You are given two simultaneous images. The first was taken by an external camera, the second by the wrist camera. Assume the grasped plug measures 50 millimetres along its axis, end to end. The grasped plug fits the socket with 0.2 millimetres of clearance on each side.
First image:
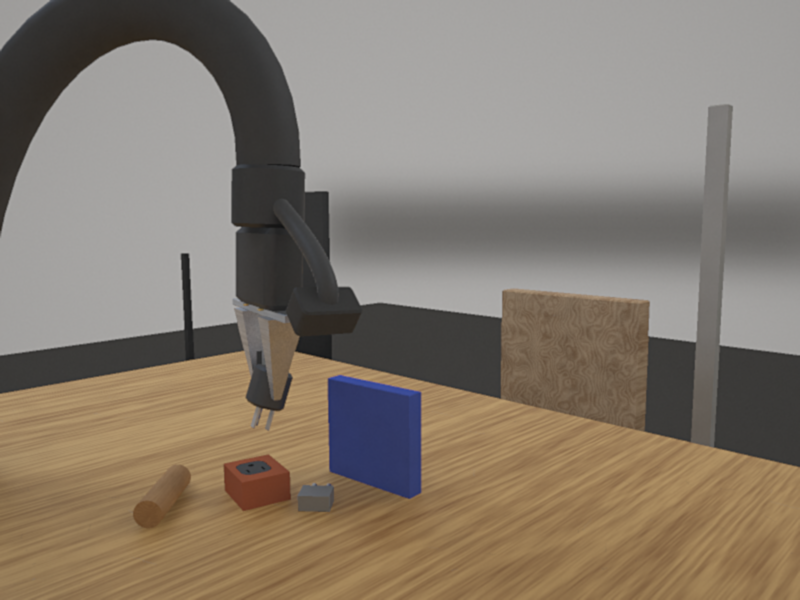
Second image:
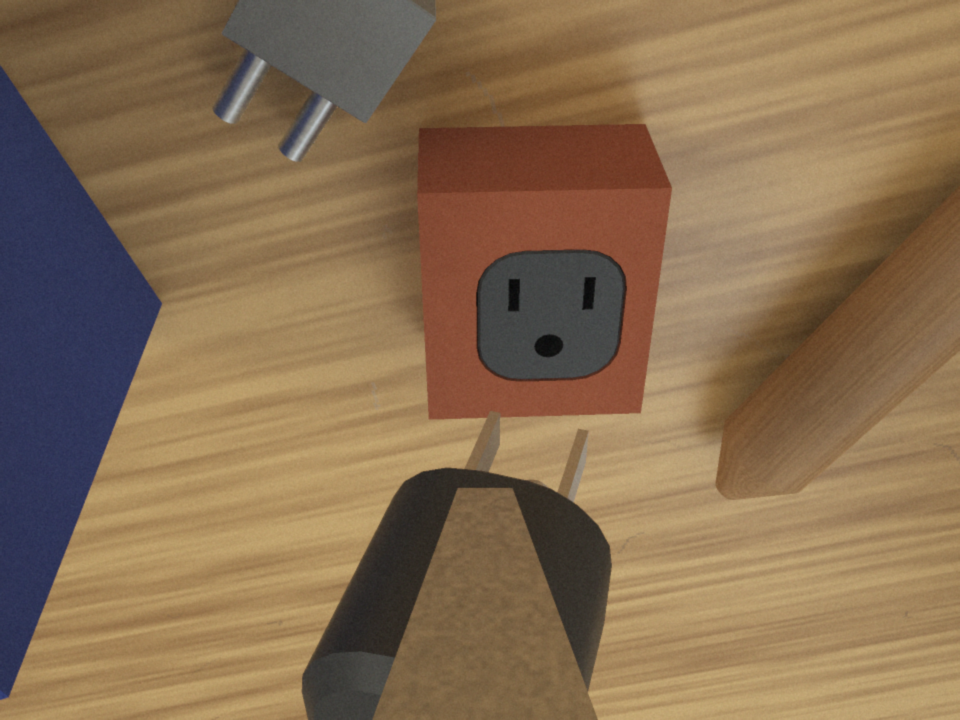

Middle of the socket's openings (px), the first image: [253, 467]
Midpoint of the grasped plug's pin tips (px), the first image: [257, 427]
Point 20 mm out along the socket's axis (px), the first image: [252, 444]
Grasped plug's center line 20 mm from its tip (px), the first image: [264, 403]
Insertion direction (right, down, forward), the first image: [0.01, 0.99, 0.13]
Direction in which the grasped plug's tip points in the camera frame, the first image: [-0.27, 0.96, -0.06]
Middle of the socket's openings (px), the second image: [550, 319]
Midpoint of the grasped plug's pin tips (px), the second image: [537, 460]
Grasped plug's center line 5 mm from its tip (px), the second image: [528, 484]
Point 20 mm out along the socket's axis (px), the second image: [562, 394]
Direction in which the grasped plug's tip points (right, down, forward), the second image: [0.29, -0.60, 0.74]
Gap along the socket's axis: 33 mm
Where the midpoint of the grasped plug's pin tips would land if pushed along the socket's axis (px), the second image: [520, 325]
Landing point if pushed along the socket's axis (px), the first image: [258, 465]

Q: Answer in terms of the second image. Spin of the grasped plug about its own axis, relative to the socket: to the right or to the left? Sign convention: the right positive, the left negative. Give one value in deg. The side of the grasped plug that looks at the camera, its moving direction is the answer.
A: 0

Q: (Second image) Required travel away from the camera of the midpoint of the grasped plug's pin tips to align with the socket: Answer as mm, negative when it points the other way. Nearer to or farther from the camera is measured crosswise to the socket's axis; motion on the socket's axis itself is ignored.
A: -1

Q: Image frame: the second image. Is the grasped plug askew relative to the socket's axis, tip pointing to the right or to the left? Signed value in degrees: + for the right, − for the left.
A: 19
